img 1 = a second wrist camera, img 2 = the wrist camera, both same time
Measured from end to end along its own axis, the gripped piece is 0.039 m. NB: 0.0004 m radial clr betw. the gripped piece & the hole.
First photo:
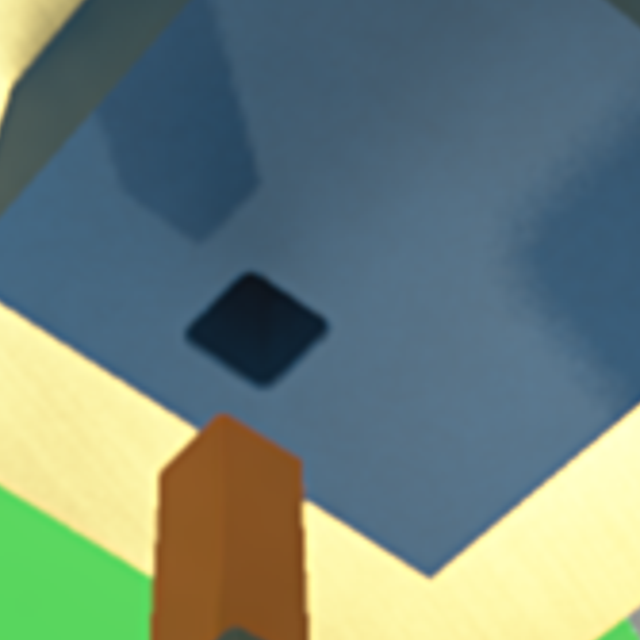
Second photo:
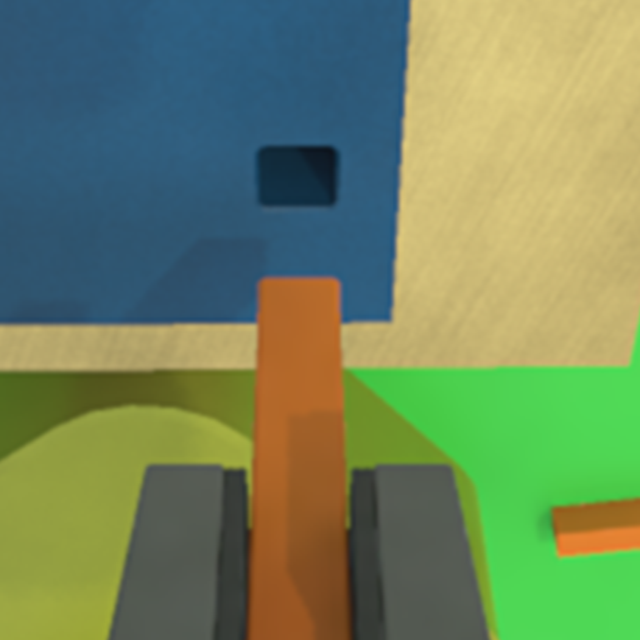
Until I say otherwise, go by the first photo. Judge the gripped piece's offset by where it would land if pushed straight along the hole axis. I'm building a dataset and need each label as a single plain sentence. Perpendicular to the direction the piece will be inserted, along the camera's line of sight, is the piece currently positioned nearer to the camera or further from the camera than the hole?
It is positioned nearer to the camera.
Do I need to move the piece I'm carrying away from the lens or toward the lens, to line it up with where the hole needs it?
I need to move it away from the lens.
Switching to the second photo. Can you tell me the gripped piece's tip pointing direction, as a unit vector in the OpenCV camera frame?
[0.00, -0.55, 0.83]
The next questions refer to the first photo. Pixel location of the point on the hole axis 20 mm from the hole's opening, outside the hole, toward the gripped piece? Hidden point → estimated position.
(246, 515)
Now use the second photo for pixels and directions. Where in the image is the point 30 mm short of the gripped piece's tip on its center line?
(299, 592)
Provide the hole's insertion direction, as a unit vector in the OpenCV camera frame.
[-0.01, -0.59, 0.81]
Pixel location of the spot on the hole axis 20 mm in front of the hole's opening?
(300, 322)
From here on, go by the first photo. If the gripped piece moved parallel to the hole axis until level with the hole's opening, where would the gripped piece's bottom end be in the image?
(240, 320)
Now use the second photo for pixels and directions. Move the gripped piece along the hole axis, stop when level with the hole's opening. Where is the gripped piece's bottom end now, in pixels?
(297, 191)
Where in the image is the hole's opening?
(297, 178)
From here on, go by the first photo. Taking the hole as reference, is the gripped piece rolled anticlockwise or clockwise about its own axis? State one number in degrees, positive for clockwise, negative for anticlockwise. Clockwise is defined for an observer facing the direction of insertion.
0.0
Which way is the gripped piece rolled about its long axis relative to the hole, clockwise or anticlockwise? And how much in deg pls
0.0 degrees
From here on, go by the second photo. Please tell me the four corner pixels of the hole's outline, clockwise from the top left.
(257, 147), (338, 147), (336, 209), (258, 209)
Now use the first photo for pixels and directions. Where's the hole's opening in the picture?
(256, 332)
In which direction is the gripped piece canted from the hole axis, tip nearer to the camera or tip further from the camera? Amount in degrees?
Nearer, 1.0 degrees
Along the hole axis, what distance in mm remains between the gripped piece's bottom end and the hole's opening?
16.6 mm
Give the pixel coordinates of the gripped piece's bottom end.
(230, 469)
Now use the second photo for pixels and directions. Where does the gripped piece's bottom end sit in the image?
(299, 308)
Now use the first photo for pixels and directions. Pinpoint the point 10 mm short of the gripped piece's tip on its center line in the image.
(229, 578)
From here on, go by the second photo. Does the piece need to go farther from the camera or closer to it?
Closer to the camera, by 1.6 mm.
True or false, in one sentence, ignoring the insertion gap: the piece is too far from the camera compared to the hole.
True, it is too far from the camera.
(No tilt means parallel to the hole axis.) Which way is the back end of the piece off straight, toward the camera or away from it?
Toward the camera, by 2.6°.
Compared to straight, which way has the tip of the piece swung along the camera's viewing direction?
Away from the camera
